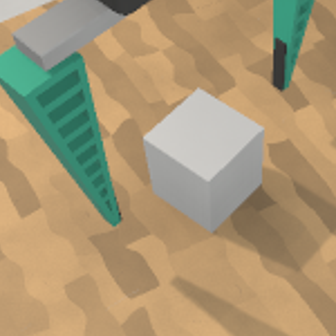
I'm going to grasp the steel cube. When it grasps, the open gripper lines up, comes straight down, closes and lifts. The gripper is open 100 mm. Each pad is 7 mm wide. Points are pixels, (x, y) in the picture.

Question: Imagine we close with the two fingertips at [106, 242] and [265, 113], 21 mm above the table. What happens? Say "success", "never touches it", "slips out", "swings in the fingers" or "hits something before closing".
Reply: success
